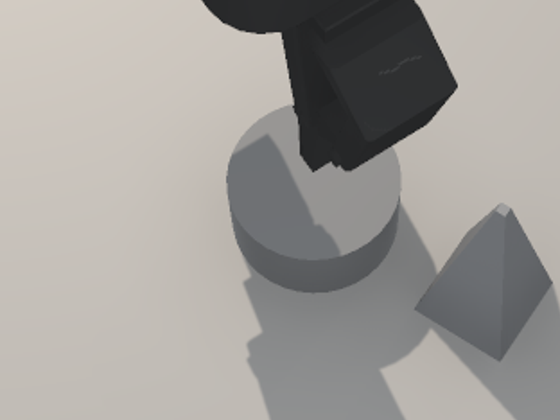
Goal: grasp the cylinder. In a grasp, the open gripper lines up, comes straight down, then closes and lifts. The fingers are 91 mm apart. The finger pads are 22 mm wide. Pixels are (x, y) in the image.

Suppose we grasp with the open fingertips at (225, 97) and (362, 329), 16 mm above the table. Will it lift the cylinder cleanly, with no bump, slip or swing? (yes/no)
yes
